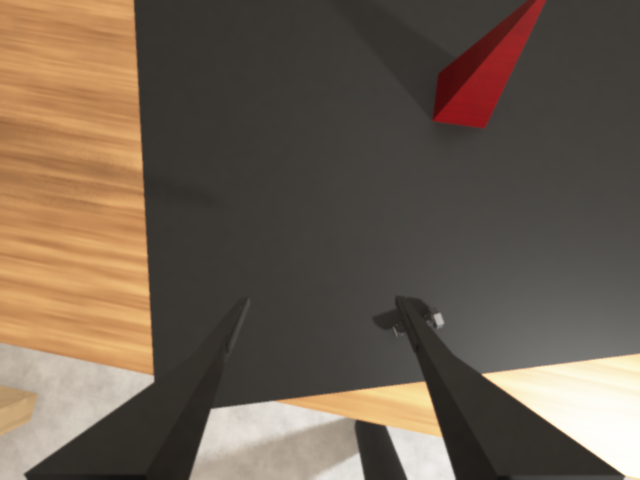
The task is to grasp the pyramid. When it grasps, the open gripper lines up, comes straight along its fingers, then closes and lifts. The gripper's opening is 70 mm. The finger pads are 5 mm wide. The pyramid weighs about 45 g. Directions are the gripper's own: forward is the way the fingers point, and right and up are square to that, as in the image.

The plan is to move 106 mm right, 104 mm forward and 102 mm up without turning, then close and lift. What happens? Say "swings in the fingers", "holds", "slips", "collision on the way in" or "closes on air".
holds

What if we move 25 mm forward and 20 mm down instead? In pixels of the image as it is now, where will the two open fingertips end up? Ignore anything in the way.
(263, 303) and (382, 303)

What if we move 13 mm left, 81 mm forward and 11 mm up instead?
(256, 222) and (352, 221)
